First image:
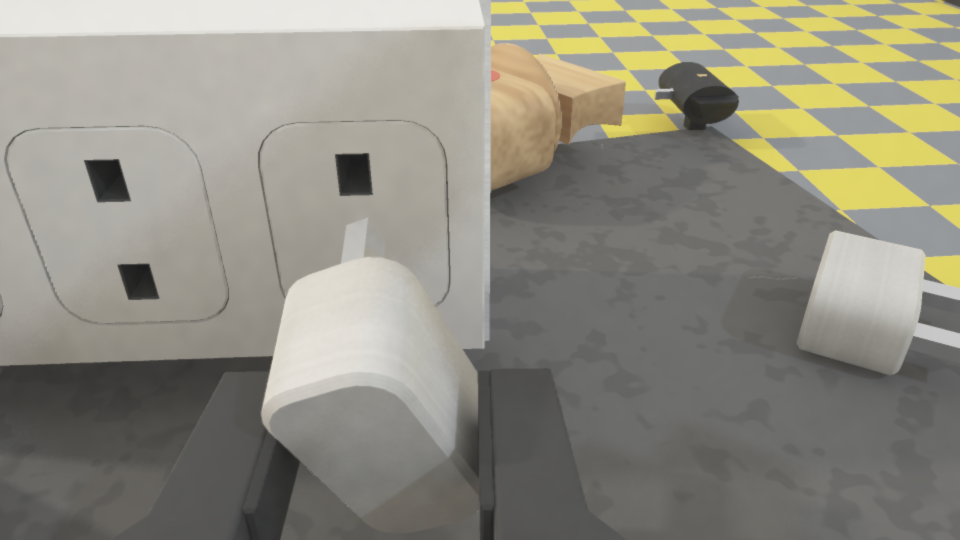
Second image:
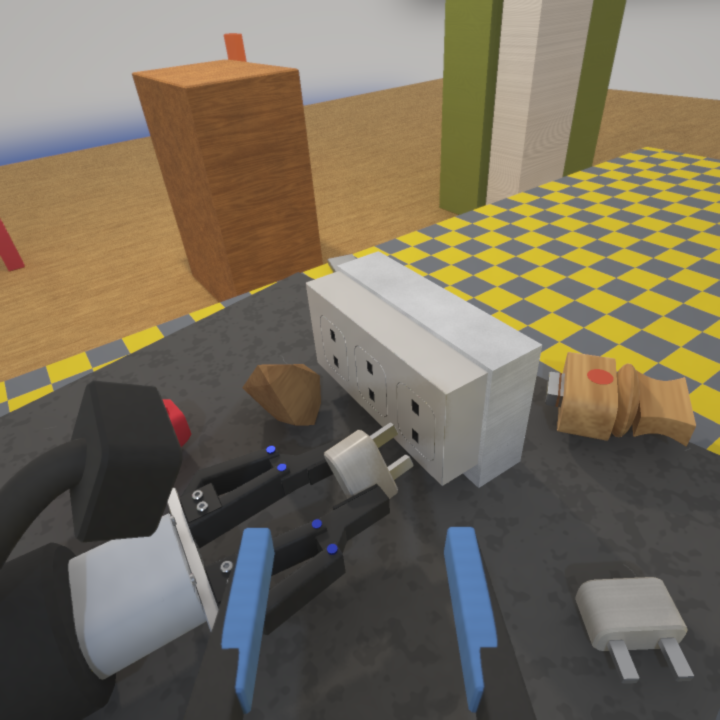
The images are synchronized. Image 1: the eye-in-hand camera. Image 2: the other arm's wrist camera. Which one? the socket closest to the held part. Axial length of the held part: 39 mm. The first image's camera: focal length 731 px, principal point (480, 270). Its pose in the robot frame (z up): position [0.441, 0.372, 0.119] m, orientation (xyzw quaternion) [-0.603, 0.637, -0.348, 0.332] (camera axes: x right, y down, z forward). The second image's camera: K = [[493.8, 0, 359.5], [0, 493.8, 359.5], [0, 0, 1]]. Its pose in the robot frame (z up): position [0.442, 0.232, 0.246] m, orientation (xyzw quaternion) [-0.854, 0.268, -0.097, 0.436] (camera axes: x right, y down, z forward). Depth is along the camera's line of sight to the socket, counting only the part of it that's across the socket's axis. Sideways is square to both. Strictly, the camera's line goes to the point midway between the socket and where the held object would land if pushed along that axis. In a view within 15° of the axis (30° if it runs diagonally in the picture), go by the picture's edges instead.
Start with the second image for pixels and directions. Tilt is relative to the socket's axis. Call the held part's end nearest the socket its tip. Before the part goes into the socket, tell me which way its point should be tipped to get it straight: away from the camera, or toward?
Away
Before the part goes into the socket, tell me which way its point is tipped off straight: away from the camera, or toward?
Toward
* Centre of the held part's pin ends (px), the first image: (395, 276)
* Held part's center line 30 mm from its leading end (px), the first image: (386, 415)
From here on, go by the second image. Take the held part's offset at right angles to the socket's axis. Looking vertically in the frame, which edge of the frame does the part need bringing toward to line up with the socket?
The top edge
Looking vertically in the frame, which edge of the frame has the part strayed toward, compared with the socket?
The bottom edge
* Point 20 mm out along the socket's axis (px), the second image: (386, 437)
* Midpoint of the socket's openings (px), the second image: (415, 422)
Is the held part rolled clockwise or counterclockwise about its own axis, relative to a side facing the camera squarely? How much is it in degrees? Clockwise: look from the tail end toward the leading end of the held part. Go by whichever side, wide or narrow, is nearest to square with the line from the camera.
Clockwise, 33 degrees
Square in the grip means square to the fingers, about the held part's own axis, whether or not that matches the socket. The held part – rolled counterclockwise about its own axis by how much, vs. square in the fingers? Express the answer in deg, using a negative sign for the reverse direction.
22
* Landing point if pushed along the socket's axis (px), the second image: (423, 432)
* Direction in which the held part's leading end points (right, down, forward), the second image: [0.82, -0.51, 0.28]
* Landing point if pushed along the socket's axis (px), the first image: (398, 236)
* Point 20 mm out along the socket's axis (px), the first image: (349, 284)
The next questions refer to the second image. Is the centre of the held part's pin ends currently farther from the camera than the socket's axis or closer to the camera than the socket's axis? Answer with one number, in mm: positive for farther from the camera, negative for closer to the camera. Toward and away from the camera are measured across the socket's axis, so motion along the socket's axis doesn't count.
-2.7
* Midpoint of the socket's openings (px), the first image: (359, 227)
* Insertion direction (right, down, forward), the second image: [0.84, -0.37, 0.40]
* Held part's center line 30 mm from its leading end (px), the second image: (357, 475)
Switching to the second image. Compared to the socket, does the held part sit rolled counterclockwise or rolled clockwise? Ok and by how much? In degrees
Counterclockwise, 22 degrees
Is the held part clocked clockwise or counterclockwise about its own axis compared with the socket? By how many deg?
Counterclockwise, 22 degrees
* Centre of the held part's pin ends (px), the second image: (402, 444)
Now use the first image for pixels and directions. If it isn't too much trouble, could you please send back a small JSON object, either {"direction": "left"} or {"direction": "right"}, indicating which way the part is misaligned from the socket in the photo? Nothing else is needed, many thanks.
{"direction": "right"}
